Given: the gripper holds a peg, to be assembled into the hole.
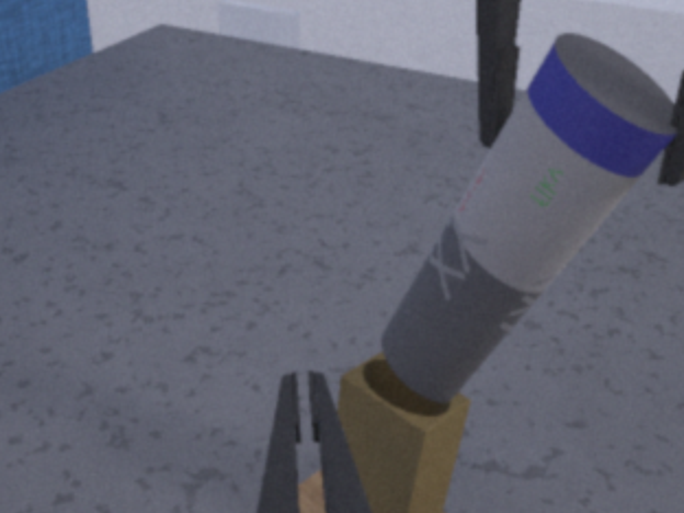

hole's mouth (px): (405, 386)
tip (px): (418, 363)
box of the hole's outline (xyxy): [362, 359, 450, 416]
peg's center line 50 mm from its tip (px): (491, 260)
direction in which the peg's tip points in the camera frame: [-0.23, 0.50, 0.83]
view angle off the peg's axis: 38°
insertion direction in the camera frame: [-0.05, 0.77, 0.63]
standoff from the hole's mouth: 0.68 cm
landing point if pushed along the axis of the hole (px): (415, 380)
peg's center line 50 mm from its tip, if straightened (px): (446, 214)

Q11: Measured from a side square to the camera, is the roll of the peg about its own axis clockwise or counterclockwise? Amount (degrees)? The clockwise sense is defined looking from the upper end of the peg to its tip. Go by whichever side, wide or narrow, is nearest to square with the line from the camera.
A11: clockwise, 16°

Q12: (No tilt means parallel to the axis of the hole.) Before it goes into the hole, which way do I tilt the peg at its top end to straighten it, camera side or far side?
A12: Far side

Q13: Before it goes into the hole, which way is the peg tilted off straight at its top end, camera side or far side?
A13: Camera side

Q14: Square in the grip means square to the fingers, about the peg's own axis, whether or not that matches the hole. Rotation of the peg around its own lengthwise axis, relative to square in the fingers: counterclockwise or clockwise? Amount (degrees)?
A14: clockwise, 2°

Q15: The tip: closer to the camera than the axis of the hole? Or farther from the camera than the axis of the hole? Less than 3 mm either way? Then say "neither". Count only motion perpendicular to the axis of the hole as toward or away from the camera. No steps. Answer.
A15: farther

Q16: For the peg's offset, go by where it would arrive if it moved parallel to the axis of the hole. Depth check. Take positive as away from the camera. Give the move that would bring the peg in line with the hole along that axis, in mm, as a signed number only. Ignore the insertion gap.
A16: -3.8

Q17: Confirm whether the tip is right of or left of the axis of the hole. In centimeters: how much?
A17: right, 0.27 cm

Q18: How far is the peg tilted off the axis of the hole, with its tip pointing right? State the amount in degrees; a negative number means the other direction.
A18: -15

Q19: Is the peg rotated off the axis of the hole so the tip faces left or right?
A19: left
